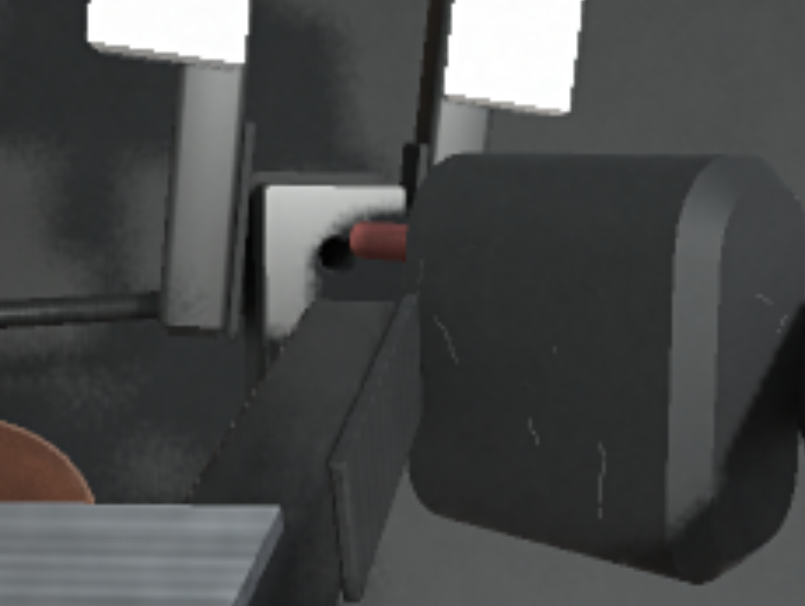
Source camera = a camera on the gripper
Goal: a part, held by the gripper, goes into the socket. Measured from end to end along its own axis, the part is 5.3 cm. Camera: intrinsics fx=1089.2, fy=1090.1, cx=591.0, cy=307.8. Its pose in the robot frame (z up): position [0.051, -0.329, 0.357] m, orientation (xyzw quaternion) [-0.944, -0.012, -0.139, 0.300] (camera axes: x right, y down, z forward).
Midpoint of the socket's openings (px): (338, 323)
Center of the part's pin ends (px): (361, 318)
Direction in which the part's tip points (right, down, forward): [-0.82, -0.09, 0.56]
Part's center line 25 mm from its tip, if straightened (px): (401, 348)
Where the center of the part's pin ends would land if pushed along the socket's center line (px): (338, 300)
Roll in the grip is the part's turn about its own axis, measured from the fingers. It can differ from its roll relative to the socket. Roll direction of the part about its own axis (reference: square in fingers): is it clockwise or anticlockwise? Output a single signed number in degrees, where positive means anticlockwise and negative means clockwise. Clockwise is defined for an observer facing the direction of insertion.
-1
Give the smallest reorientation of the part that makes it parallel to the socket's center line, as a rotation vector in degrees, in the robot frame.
[3, -26, -22]
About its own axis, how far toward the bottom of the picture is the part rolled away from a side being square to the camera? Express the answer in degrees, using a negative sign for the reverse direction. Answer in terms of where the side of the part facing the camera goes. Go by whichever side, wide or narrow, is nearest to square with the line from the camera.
+11
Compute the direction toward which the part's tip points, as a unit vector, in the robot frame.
[-0.65, 0.45, -0.61]
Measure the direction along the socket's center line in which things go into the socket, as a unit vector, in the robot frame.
[-0.12, 0.64, -0.76]
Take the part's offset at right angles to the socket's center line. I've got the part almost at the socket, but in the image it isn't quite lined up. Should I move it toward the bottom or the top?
bottom
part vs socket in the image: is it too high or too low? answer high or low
high
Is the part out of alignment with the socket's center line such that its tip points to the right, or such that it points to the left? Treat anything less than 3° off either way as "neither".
Left
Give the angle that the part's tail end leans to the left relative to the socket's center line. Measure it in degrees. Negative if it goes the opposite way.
-34
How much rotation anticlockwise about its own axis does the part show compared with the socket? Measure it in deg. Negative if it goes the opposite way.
0
